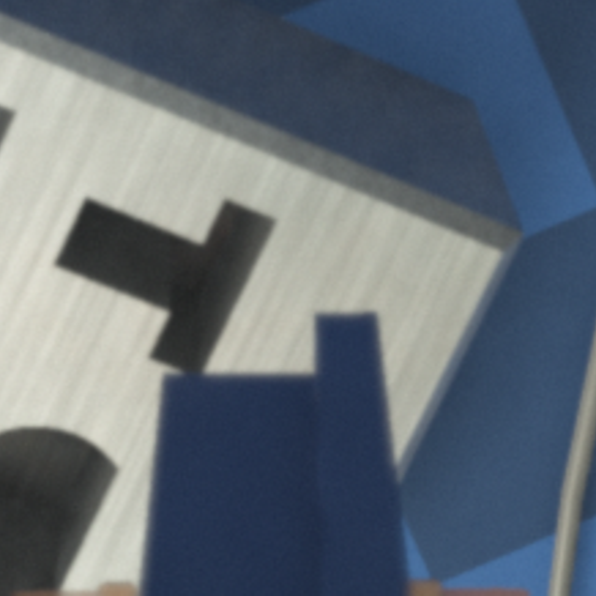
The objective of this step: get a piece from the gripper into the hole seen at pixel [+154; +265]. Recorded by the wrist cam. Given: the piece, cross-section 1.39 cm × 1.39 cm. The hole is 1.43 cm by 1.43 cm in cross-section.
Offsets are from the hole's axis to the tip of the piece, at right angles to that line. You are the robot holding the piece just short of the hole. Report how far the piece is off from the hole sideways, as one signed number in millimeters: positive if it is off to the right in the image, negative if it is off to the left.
+8.0 mm

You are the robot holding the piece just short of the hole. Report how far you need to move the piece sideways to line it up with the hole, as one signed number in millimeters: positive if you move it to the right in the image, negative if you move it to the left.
-8.0 mm

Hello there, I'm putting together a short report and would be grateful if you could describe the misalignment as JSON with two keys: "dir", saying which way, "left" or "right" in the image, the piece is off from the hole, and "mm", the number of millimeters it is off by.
{"dir": "right", "mm": 8.0}

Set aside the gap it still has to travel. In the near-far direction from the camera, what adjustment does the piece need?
Move it farther from the camera.

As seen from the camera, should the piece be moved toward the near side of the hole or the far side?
far

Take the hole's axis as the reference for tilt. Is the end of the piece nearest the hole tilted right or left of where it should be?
right

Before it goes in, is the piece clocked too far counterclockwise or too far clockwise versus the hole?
counterclockwise

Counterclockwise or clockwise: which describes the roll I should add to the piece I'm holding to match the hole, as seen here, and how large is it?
Clockwise, 25°.

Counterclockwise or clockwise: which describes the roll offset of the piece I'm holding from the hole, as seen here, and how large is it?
Counterclockwise, 25°.
